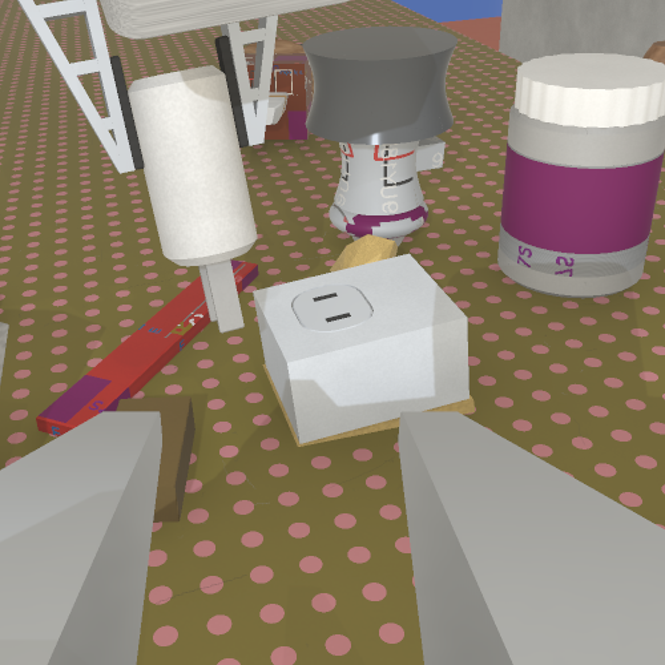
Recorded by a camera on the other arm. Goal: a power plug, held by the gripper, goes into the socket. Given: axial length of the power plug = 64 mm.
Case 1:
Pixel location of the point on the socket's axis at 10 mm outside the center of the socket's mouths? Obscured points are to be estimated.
[327, 276]
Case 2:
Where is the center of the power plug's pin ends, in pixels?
[227, 324]
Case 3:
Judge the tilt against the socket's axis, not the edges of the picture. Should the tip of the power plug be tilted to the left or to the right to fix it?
The tip should be tilted to the left.
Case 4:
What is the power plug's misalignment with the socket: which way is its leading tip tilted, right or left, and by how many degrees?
Right, 2 degrees
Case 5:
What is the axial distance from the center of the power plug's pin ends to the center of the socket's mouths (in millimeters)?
11 mm
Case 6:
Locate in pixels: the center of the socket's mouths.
[331, 307]
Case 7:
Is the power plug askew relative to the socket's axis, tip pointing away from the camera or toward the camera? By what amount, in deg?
Toward, 14 deg
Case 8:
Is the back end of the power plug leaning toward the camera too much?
No
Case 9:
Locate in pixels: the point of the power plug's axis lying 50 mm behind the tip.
[185, 132]
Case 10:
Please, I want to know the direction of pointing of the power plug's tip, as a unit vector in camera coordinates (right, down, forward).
[0.19, 0.94, 0.28]
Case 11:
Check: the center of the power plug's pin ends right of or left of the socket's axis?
Left
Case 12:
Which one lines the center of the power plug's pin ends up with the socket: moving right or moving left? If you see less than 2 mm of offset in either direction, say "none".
Right
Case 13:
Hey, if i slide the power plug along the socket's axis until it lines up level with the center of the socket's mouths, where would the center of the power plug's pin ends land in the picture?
[233, 357]
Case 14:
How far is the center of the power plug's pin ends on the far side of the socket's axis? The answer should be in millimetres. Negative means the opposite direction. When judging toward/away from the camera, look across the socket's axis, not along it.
-18
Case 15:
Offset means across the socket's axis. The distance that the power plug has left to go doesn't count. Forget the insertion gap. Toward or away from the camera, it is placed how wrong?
Too much toward the camera
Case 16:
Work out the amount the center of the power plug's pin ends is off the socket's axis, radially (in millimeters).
34 mm
